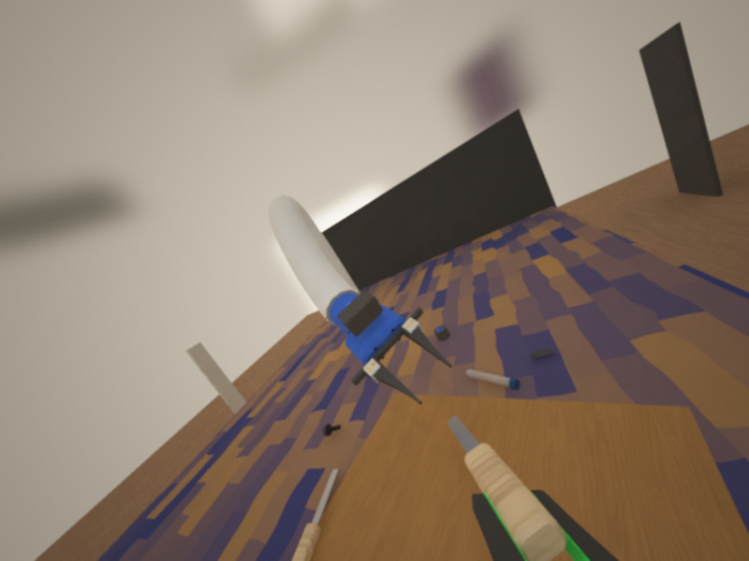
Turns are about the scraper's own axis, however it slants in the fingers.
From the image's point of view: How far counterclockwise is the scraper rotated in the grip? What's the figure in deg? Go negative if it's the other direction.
+31
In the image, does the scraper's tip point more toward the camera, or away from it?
Away
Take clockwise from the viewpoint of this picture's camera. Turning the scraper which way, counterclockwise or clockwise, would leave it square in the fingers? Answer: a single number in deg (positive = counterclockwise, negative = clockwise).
-31
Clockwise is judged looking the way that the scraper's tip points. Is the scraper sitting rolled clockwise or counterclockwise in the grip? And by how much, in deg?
31° counterclockwise
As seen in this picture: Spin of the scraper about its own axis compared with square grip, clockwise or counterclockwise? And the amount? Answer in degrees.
31° counterclockwise
